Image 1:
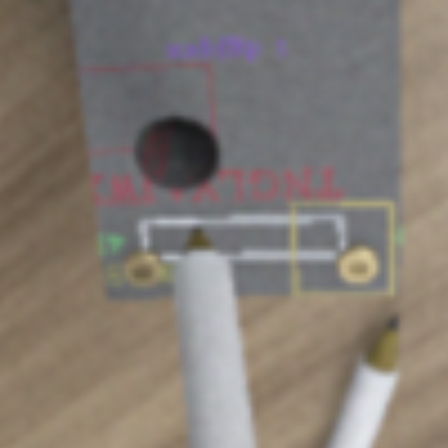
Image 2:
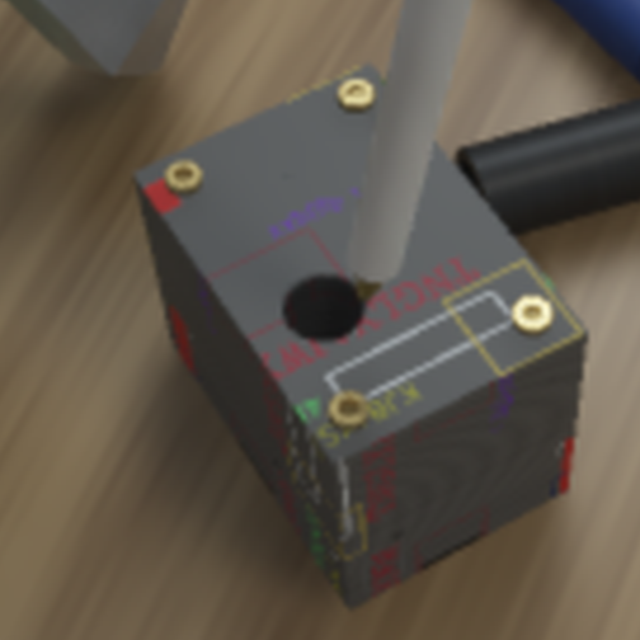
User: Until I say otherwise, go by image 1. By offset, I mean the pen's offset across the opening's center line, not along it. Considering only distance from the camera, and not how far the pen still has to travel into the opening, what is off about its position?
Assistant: It is too far from the camera

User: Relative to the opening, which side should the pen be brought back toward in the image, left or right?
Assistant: Left

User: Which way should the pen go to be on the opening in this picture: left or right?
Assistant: left

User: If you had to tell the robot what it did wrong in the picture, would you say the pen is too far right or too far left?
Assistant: I'd say it's too far right.

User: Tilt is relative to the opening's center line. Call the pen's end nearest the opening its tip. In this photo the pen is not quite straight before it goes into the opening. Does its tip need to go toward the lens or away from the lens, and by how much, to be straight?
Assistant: Away from the lens, 4°

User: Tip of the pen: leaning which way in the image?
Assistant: Left

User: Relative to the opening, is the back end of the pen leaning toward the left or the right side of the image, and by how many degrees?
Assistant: Toward the right side, 9 degrees
